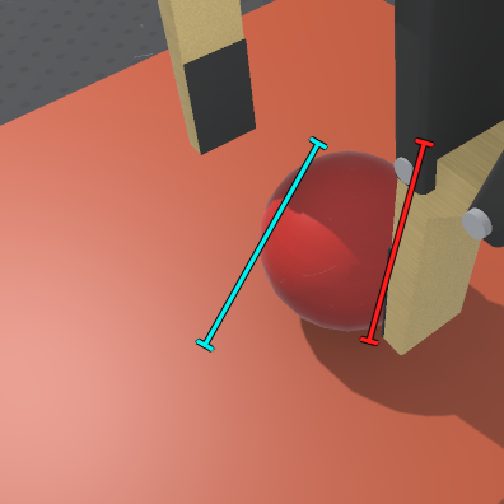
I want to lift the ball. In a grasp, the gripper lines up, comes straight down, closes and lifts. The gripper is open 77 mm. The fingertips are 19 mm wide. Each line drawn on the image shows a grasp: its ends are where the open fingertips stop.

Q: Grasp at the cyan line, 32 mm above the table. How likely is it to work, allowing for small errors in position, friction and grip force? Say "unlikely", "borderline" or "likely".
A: unlikely
